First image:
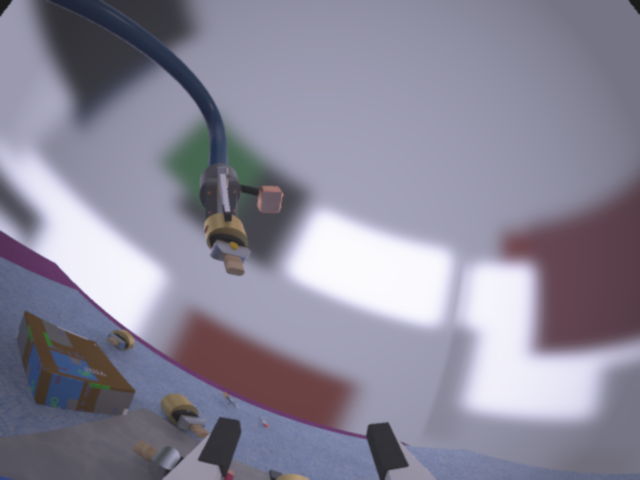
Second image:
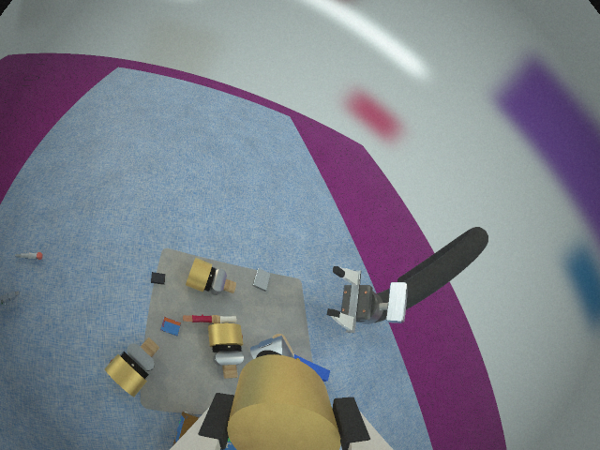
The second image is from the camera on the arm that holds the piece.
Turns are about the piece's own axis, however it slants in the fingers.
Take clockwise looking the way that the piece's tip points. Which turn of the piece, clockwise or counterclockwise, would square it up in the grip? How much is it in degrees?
Clockwise, 26°

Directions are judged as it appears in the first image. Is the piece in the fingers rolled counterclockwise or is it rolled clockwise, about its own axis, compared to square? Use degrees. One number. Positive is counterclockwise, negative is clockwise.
-26
